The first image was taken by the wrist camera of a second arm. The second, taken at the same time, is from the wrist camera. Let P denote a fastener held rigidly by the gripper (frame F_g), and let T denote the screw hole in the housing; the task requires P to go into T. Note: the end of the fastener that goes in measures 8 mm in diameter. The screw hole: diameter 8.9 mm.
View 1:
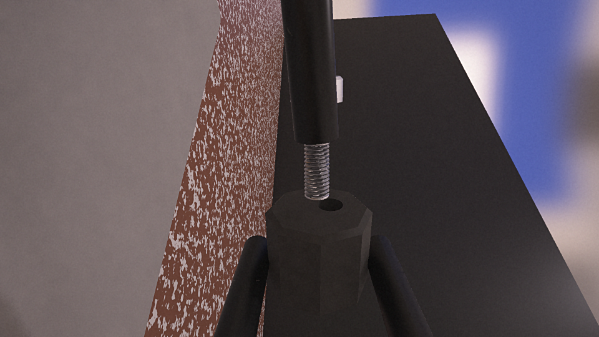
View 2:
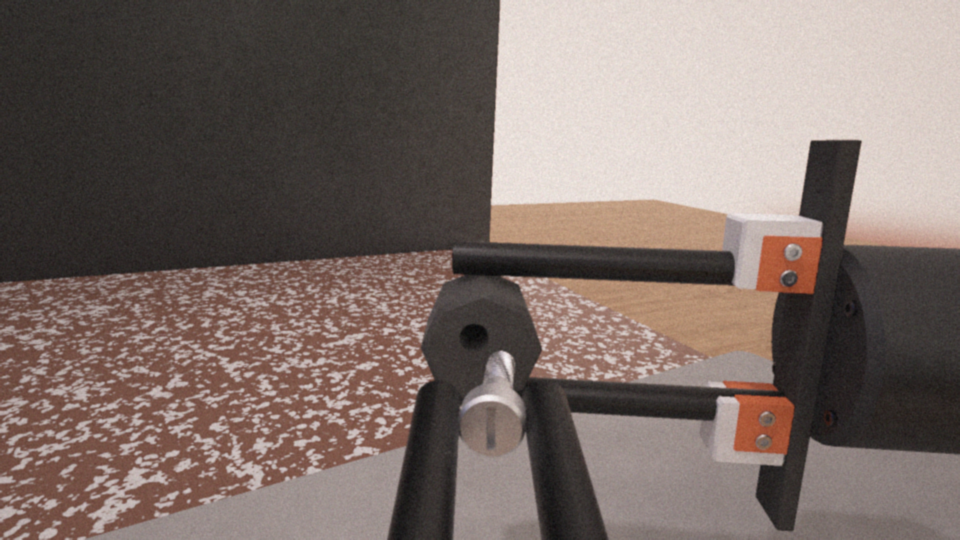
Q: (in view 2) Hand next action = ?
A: Swing the fastener's tail end 6 degrees to the right, pivoting on its tip. Shift the fastener 0.73 cm to the left and 0.56 cm toward the viewer. Then guide it straight in.
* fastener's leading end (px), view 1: (316, 196)
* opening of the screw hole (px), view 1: (330, 204)
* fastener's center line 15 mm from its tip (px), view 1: (316, 150)
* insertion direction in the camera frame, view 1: [0.01, 0.91, 0.41]
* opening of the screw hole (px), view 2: (474, 337)
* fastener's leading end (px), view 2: (501, 363)
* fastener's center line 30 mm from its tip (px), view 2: (493, 414)
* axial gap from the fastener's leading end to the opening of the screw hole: 0.75 cm
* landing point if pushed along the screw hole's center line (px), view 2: (499, 353)
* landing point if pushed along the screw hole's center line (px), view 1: (316, 216)
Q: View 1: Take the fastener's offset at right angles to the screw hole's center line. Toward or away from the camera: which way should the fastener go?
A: Away from the camera
